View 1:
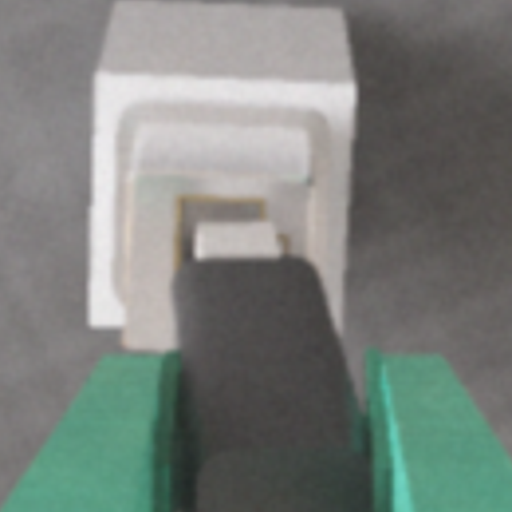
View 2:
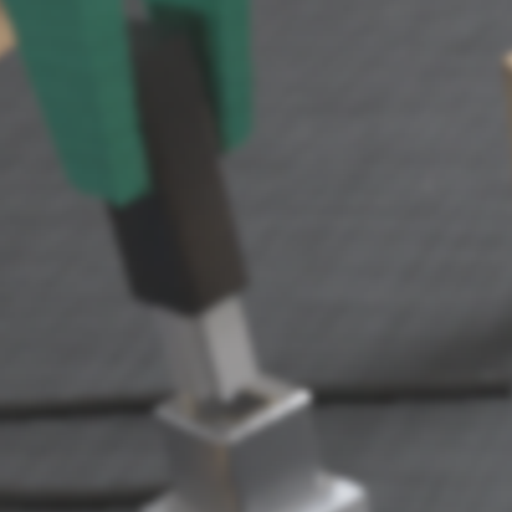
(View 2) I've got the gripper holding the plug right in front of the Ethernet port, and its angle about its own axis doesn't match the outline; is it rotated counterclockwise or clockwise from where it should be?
It's rotated 3° counterclockwise from where it should be.
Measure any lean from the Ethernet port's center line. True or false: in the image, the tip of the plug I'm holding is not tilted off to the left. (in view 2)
True
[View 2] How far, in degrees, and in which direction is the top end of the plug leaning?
3° to the left
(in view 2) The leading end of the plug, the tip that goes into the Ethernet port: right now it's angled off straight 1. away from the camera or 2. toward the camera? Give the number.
1
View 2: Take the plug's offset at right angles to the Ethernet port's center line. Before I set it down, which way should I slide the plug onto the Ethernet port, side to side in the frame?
Right
